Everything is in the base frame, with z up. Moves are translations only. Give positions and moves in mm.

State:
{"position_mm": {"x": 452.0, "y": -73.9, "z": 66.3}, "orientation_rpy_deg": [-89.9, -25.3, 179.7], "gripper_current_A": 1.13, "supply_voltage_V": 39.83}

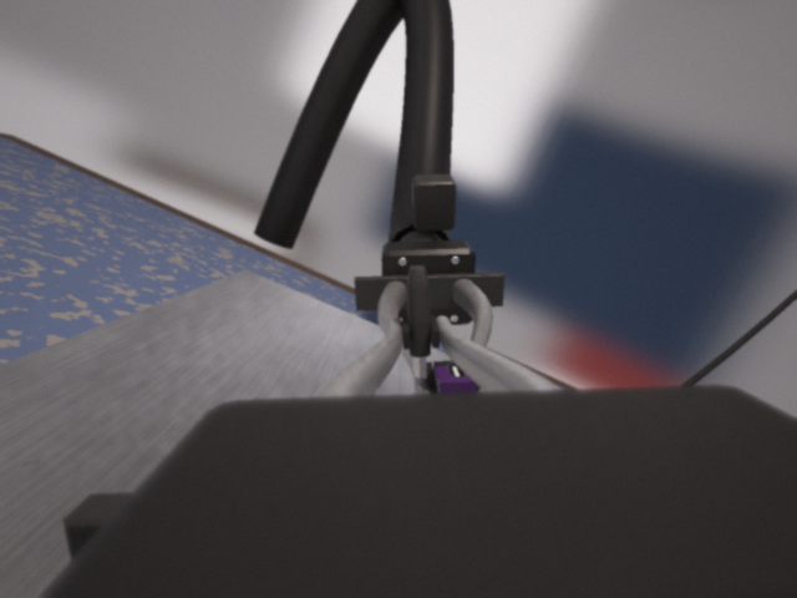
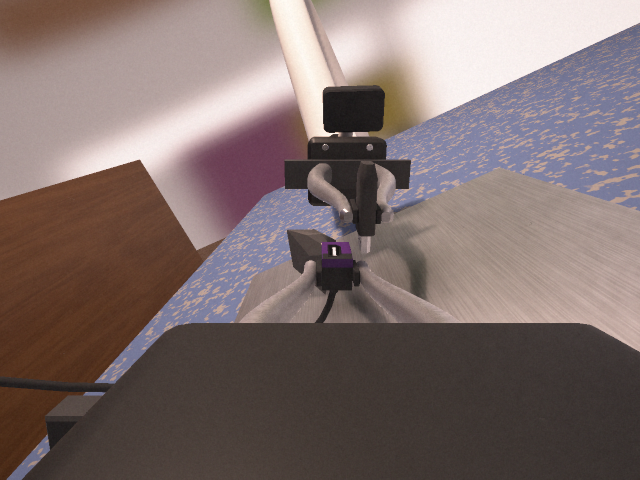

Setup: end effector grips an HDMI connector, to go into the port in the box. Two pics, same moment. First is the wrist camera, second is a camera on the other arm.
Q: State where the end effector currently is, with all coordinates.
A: {"x": 452.0, "y": -73.9, "z": 66.3}
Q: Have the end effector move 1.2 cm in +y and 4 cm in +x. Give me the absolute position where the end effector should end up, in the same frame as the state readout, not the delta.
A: {"x": 492.0, "y": -61.9, "z": 66.3}
